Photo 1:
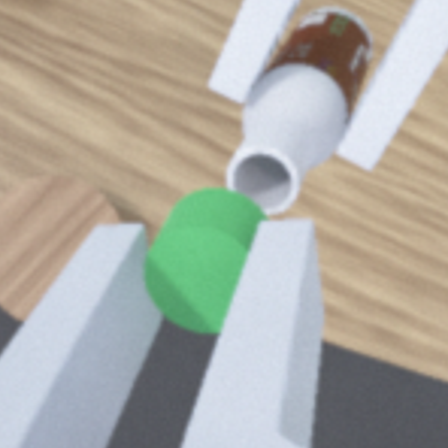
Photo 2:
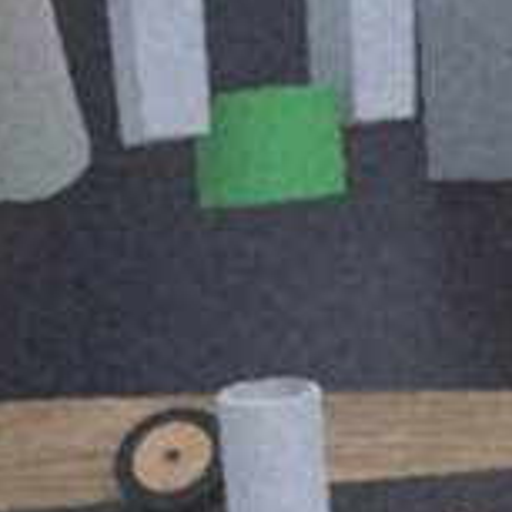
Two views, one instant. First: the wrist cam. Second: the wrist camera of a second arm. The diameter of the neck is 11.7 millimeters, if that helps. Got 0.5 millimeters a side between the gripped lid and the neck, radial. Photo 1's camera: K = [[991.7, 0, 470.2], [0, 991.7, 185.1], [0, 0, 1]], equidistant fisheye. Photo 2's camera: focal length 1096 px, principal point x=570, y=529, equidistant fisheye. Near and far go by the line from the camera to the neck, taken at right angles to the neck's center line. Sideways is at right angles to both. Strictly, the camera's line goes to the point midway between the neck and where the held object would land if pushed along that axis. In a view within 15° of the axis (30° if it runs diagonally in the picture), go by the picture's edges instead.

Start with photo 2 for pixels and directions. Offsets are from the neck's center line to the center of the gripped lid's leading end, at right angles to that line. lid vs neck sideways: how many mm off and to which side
1.6 mm, right
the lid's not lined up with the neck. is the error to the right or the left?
to the right
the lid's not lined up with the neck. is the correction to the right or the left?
to the left
